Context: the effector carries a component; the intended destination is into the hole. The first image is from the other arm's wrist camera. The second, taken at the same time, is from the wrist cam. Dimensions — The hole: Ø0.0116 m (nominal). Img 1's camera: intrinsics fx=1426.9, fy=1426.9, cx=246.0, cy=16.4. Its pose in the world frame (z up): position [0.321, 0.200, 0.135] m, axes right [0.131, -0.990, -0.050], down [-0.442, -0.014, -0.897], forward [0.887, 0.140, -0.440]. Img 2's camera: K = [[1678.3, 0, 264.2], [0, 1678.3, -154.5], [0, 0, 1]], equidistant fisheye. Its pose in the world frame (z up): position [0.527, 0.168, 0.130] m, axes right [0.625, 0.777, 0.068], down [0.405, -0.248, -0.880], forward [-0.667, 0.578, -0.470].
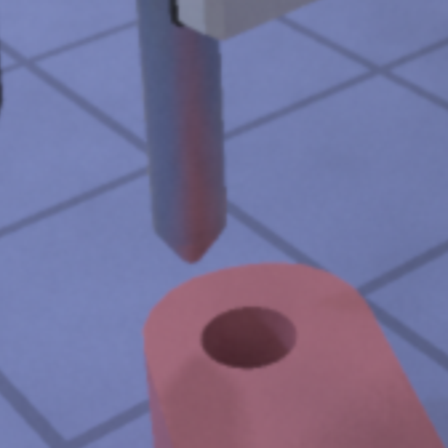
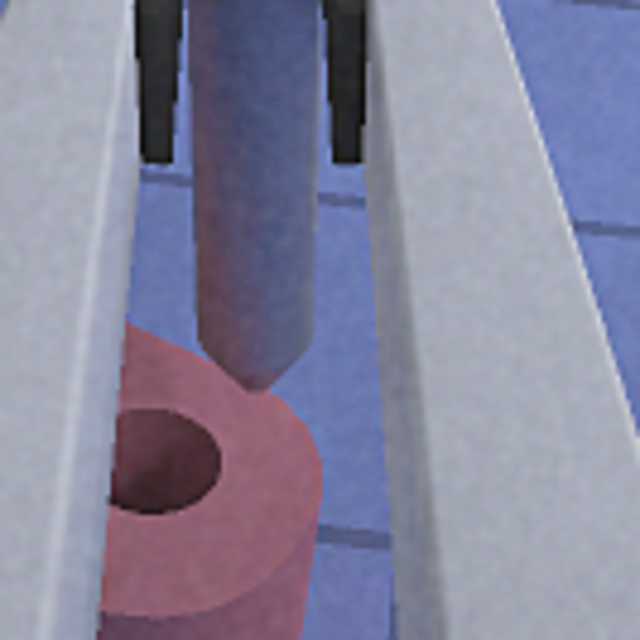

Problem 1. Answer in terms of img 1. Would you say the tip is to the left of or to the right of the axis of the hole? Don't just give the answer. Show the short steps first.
Tip at [191, 256], hole at [248, 336]
Gap along the axis ≈ 8.5 mm
Pushed straight in, it lands at [196, 313]
Its miss has a component of 50.7 px left
Scale that way ≈ 8.26 px/mm
Offset = 50.7 / 8.26 = 6.1 mm
Answer: Left

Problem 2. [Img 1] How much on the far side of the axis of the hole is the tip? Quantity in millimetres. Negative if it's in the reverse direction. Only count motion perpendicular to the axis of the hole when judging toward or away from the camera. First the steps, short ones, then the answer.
Img 1: tip at [191, 256], hole at [248, 336]
Img 2: tip at [255, 381], hole at [150, 459]
Let g be the gap along the axis, d the offset away from img 1's camera, and s the offset to the right in img 1
s ≈ -6.1 mm
In img 1 it looks 9.8 mm out along the axis: 0.78 g + 0.63 d + 0.01 s = 9.8
In img 2 it looks 6.5 mm out along the axis: 0.65 g - 0.5 d - 0.57 s = 6.5
Solving: g = 8.5 mm, d = 5.1 mm
Answer: 5.1

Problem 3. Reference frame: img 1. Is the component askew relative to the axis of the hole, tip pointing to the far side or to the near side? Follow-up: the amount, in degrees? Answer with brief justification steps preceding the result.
If it were straight, the component would be seen about 55° from end-on
It's seen about 50° from end-on
Its rear end leans 55 - 50 = 5° to the near side, so its tip points to the far side
Answer: Far side, 5°

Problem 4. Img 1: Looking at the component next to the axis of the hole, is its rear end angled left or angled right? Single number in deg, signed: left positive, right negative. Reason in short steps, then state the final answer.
Tip at [191, 256]
30 mm back along its center line: [179, 43]
If it were straight, that would be at [173, 33]
The difference has a component of 5.6 px right
At about 9.09 px/mm, that's 5.6 / 9.09 = 0.6 mm
Its rear end leans asin(0.6 / 30) = 1° that way, so its tip points left
Answer: -1

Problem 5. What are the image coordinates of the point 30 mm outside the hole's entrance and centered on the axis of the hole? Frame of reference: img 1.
[235, 119]

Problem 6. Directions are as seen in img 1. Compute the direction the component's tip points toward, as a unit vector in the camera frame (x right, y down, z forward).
[0.02, 0.86, 0.50]

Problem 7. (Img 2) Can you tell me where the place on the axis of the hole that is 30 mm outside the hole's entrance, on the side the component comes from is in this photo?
[161, 176]

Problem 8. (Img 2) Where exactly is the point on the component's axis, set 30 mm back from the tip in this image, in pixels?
[254, 63]

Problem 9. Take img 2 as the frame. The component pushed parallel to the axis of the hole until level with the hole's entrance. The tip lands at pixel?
[248, 452]

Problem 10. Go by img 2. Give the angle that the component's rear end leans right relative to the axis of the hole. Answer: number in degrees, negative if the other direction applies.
-4

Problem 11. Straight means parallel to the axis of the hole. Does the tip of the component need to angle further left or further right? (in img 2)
Further left

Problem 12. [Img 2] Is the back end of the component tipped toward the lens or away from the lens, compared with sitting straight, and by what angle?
Away from the lens, 2°

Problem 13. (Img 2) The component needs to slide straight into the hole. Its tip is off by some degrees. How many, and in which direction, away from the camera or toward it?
2 degrees, toward the camera.

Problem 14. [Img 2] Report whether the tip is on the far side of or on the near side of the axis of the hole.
Far side
